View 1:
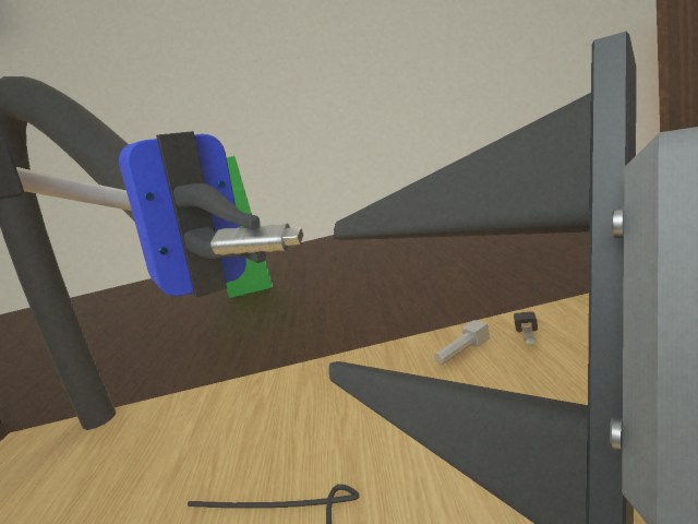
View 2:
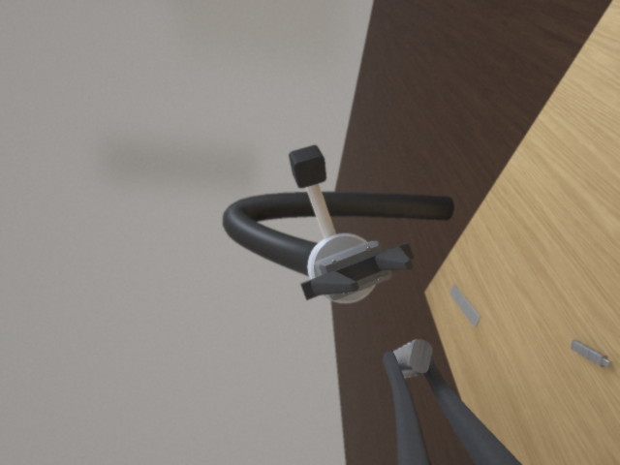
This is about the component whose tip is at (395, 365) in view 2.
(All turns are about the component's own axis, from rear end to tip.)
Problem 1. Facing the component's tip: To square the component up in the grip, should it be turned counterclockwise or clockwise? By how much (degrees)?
Clockwise, 23 deg
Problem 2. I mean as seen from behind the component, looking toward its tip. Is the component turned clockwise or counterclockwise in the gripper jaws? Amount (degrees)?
Clockwise, 23 deg
